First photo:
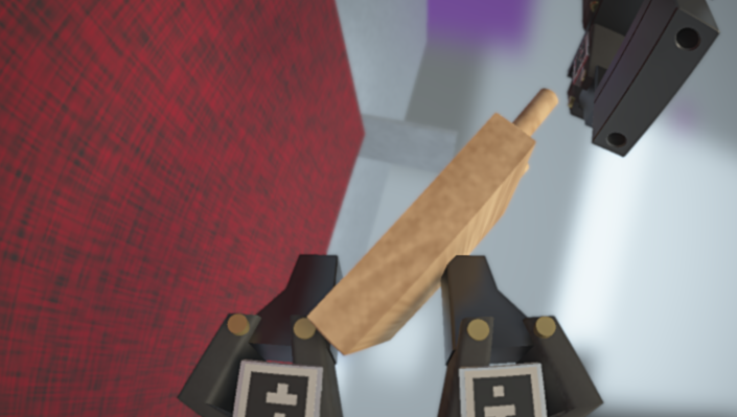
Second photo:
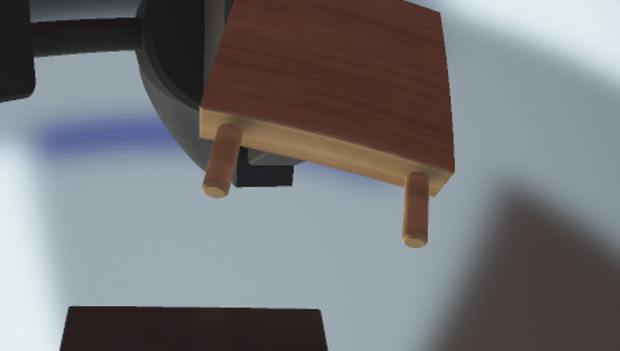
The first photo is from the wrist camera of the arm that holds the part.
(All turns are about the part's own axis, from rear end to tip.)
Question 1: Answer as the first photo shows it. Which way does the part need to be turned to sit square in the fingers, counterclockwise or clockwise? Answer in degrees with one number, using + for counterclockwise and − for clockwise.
-12
